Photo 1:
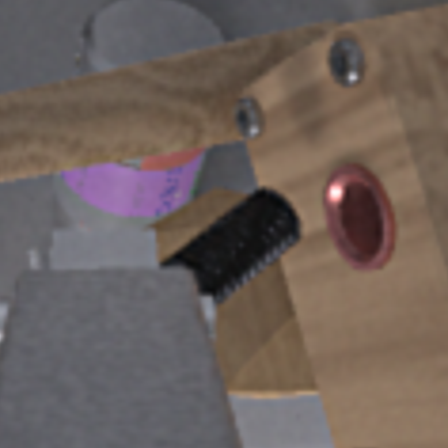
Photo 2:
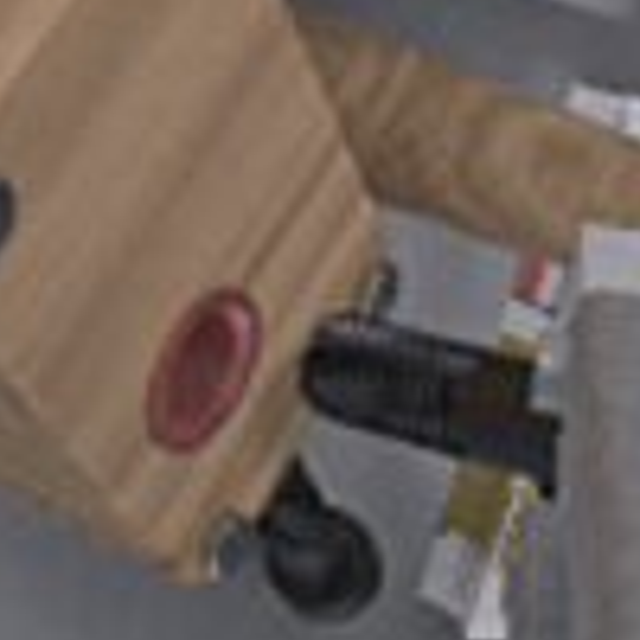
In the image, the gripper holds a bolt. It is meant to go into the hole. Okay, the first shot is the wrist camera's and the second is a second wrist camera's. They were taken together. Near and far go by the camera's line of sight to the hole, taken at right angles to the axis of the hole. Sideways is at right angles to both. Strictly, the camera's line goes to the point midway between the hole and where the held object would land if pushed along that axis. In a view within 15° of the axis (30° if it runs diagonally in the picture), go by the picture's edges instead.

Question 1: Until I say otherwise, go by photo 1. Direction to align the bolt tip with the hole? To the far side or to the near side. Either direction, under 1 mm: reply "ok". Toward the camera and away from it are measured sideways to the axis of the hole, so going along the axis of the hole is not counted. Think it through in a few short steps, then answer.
Photo 1: tip at (278, 214), hole at (355, 219)
Photo 2: tip at (334, 364), hole at (210, 373)
Let g be the gap along the axis, d the offset away from photo 1's camera, and s the offset downward in photo 1
s ≈ -3.6 mm
In photo 1 it looks 10.3 mm out along the axis: 0.83 g + 0.56 d + 0.01 s = 10.3
In photo 2 it looks -5.3 mm across the axis (down is positive): -0.95 d - 0.32 s = -5.3
Solving: g = 7.9 mm, d = 6.8 mm
Answer: near side
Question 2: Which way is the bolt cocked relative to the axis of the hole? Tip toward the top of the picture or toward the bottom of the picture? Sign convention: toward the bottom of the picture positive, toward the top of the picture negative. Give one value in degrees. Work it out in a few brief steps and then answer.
Tip at (278, 214)
10 mm back along its center line: (230, 252)
If it were straight, that would be at (218, 230)
The difference has a component of 24.7 px toward the bottom of the picture
At about 7.16 px/mm, that's 24.7 / 7.16 = 3.4 mm
Its tail end leans asin(3.4 / 10) = 20° that way, so its tip points toward the top of the picture
Answer: -20
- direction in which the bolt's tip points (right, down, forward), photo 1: [0.74, -0.45, 0.49]
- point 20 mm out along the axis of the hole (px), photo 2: (405, 461)
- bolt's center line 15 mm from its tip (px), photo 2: (459, 399)
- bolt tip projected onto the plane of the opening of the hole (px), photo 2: (260, 332)
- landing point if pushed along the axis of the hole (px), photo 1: (323, 202)
